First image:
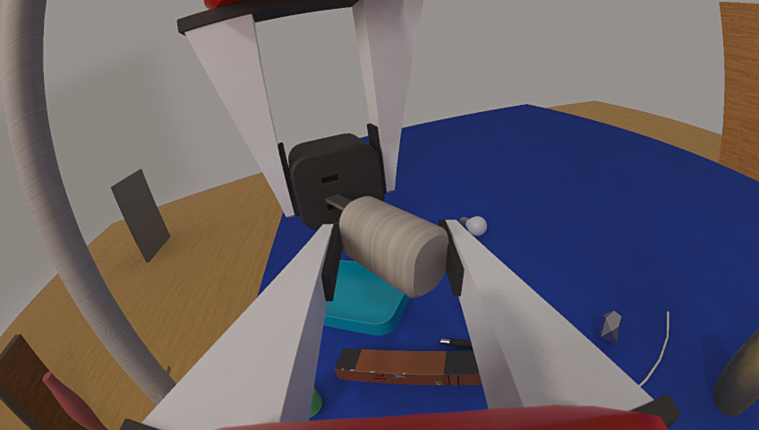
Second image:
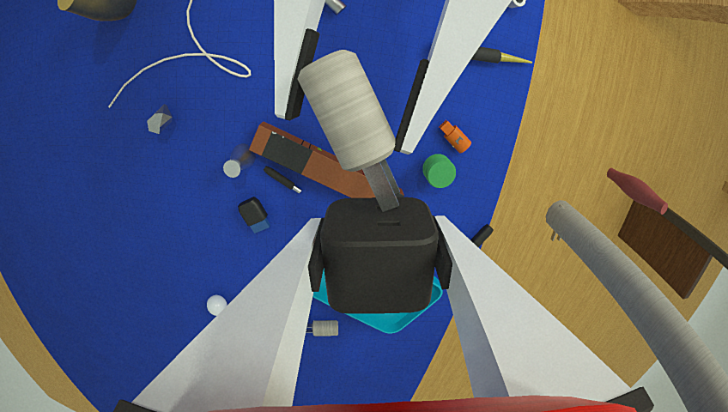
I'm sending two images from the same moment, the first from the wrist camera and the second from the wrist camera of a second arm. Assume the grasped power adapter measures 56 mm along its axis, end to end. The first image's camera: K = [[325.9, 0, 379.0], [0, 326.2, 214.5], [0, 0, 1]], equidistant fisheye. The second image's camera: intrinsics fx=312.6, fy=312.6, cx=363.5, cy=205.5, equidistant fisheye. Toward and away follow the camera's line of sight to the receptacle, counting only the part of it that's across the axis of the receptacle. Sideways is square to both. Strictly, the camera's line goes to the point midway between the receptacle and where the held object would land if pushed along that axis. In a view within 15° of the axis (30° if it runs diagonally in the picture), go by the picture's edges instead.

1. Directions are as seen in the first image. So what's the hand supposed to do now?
Tilt the grasped power adapter's back end 22 degrees left and 10 degrees toward the camera, pivoting on its tip. Twist it 6 degrees counterclockwise, as seen from its back end. Shift the grasped power adapter 4 mm right and 7 mm toward the camera. Then guide it straight in.
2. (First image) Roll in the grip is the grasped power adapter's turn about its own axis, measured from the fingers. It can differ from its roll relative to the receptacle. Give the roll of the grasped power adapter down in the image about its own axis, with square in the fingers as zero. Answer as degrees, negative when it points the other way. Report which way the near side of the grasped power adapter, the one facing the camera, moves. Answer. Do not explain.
-1
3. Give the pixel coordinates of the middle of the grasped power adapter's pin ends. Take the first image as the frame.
[332, 211]
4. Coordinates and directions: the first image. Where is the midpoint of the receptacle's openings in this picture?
[333, 193]
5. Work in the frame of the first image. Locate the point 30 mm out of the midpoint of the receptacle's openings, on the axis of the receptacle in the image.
[348, 221]
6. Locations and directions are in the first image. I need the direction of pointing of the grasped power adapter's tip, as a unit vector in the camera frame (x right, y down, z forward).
[-0.66, -0.32, 0.68]
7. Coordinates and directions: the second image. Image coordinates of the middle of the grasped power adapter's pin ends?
[392, 201]
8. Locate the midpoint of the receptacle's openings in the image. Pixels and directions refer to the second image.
[387, 214]
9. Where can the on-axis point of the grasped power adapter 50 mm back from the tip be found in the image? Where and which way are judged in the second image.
[332, 76]
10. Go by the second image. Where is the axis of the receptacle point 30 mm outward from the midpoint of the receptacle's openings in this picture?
[387, 130]
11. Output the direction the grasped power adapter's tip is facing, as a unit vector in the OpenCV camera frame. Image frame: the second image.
[0.42, 0.85, 0.32]
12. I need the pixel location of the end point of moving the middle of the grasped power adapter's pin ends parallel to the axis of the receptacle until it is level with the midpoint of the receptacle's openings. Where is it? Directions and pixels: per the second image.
[392, 205]
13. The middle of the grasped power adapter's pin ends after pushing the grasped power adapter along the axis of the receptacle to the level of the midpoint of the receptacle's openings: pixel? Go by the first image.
[331, 209]
